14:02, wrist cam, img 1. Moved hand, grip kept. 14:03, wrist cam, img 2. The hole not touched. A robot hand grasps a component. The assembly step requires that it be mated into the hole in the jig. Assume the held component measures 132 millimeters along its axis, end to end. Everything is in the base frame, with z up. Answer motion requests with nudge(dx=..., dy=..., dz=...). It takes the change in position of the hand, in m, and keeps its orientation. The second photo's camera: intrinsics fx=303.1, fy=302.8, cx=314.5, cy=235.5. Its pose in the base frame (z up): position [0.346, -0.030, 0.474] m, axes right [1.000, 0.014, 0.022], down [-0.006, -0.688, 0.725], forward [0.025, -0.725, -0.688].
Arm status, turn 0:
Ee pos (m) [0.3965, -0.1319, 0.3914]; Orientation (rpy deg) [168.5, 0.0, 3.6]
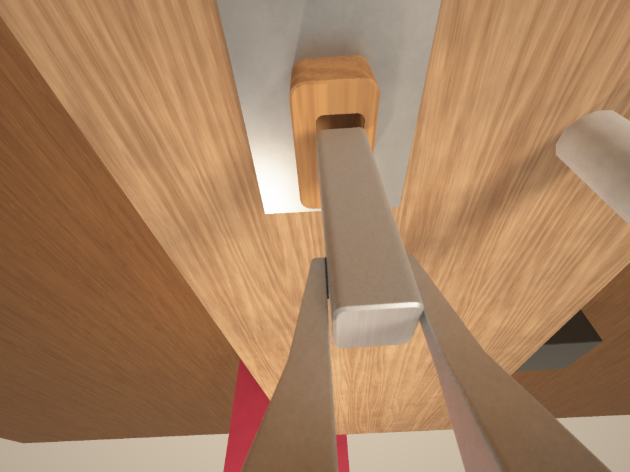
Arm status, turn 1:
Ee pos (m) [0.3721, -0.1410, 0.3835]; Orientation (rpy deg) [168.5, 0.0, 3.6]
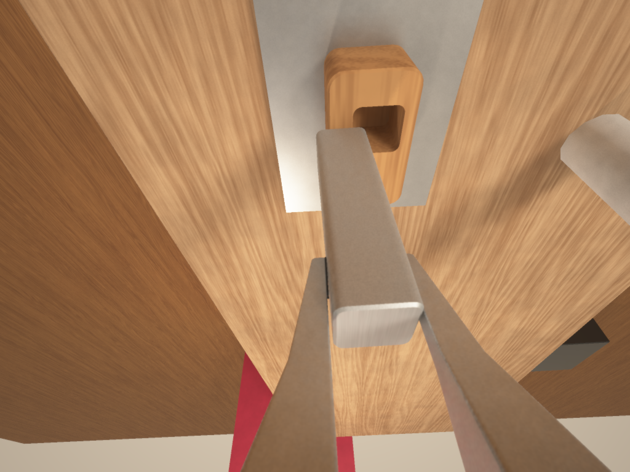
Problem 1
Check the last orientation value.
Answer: [168.5, 0.0, 3.6]
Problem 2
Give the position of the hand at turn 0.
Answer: [0.3965, -0.1319, 0.3914]
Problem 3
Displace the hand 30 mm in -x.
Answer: nudge(dx=-0.0300, dy=0.0000, dz=0.0000)
